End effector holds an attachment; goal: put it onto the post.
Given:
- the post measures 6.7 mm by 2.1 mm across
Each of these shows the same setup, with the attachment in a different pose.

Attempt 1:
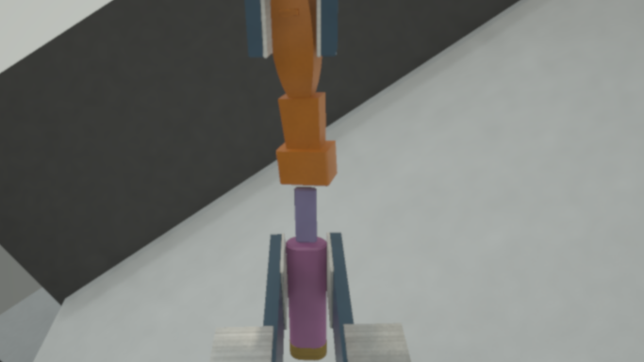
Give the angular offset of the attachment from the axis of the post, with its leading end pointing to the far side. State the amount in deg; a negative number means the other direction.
0.0
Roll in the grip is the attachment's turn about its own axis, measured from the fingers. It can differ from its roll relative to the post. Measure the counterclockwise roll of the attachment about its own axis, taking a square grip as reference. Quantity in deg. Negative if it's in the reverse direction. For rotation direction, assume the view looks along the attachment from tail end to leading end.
-13.8
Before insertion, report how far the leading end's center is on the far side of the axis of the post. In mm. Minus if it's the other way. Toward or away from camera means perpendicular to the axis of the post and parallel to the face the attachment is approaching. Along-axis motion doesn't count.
0
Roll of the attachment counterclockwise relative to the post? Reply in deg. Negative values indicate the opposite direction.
-13.8
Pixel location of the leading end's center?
[309, 179]
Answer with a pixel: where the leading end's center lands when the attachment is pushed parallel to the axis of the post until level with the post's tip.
[309, 186]
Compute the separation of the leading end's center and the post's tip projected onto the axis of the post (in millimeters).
2

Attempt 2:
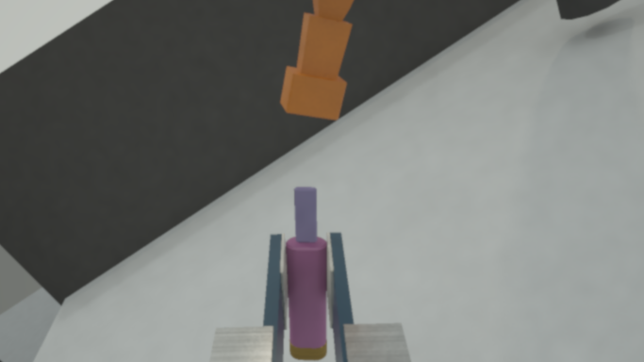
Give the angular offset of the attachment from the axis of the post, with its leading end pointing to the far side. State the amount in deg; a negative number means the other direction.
-0.4
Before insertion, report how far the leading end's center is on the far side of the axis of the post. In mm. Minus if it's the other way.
+4
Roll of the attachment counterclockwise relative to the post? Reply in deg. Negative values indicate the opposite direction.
+16.1
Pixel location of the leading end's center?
[308, 111]
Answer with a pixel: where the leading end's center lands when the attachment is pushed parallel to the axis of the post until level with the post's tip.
[309, 182]
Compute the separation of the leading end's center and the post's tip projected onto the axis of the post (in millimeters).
21
